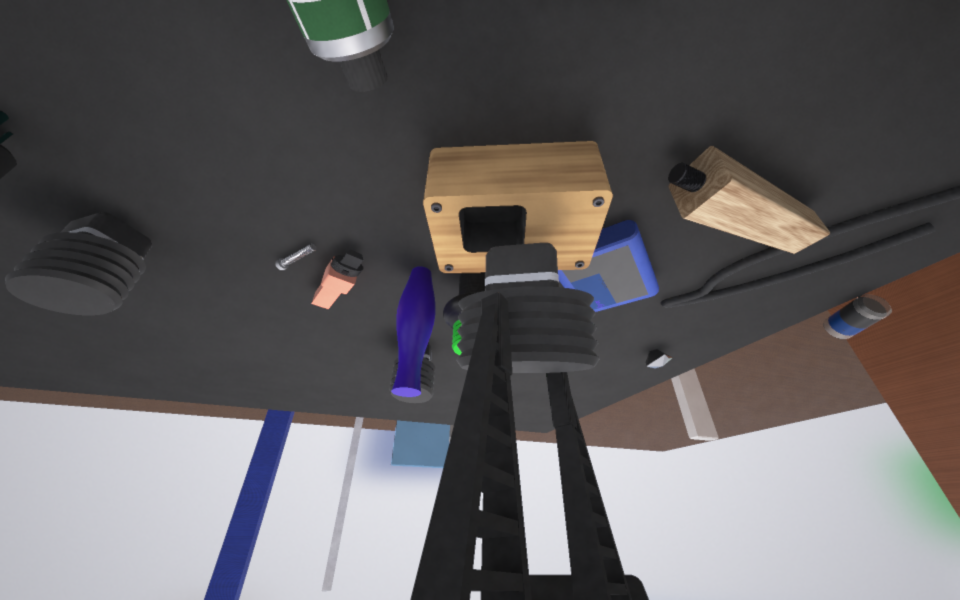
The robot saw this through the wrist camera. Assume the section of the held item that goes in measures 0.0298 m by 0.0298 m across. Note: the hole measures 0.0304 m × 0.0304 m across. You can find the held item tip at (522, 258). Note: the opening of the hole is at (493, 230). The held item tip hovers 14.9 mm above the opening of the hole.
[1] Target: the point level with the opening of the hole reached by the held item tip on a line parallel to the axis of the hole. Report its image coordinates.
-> (521, 233)
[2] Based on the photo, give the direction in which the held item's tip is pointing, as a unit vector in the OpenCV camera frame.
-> [0.02, -0.95, 0.31]
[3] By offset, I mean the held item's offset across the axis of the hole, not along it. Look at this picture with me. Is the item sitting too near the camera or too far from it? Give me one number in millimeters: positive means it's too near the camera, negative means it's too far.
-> -3 mm
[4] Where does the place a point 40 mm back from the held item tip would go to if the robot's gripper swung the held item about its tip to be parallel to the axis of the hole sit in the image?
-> (529, 337)
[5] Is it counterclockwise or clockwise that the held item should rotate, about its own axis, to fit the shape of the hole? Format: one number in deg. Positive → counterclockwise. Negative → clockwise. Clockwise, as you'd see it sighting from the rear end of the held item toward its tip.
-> -9
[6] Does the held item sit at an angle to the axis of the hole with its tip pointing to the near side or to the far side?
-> Near side
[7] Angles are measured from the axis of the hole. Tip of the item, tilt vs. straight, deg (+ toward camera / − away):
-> 15°
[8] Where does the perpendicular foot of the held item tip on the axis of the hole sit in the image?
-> (493, 255)
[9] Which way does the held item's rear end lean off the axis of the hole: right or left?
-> Left
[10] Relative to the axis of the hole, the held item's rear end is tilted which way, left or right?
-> Left
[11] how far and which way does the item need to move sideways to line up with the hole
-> 13 mm left
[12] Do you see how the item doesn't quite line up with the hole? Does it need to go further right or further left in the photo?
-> It needs to go further left.
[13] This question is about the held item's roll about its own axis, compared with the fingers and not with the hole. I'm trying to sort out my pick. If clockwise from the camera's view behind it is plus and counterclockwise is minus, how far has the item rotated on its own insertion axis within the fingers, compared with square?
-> 24°
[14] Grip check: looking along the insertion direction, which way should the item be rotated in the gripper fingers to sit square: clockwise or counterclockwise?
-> Counterclockwise
